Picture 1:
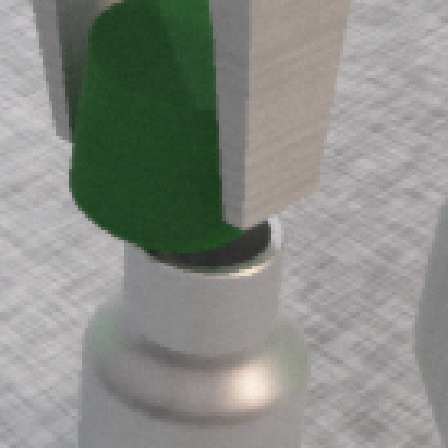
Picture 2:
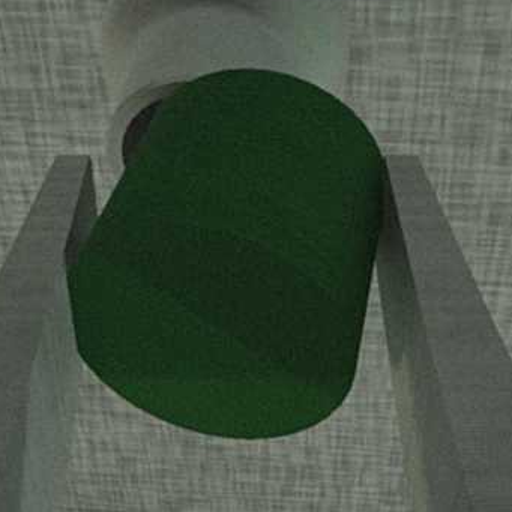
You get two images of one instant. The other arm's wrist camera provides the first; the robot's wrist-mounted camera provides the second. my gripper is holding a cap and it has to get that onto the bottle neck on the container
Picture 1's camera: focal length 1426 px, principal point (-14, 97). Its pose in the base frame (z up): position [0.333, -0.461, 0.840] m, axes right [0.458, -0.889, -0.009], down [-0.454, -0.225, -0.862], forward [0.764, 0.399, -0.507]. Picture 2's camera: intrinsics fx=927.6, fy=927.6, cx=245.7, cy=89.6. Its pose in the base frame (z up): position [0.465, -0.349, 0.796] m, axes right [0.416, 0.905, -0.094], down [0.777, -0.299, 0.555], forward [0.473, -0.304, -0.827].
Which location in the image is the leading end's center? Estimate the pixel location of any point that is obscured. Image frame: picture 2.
(263, 171)

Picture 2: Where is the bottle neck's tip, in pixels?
(200, 159)

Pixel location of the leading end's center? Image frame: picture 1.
(162, 188)

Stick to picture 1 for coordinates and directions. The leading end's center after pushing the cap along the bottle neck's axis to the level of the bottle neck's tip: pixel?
(161, 207)

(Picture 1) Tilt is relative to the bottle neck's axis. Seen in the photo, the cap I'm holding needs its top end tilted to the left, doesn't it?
Yes

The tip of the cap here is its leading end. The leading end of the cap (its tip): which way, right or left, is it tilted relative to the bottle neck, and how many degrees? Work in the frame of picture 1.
Left, 5.9°

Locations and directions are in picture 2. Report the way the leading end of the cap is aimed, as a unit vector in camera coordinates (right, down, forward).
[0.23, -0.55, 0.81]

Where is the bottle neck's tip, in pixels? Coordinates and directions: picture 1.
(206, 227)

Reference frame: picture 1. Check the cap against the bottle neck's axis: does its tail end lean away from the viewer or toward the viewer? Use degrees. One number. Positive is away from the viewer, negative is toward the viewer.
-5.2

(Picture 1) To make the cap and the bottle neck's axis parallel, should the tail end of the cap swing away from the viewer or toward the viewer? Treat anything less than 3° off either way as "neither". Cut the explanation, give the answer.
away

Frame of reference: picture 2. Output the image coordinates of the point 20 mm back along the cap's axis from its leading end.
(228, 272)

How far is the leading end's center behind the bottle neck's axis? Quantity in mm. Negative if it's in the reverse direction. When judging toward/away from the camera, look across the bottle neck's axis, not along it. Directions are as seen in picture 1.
5

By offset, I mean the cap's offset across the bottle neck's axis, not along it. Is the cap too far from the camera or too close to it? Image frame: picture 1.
Too far from the camera, by 5 mm.

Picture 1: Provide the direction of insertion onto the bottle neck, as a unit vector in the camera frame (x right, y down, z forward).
[0.01, 0.86, 0.51]

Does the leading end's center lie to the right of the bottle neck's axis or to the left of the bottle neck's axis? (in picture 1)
left

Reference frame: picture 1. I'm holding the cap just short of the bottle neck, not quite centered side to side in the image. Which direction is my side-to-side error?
Leftward.

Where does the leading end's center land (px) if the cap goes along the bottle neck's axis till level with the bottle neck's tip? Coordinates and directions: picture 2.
(265, 154)

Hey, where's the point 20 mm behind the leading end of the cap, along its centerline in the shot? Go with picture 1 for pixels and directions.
(180, 100)
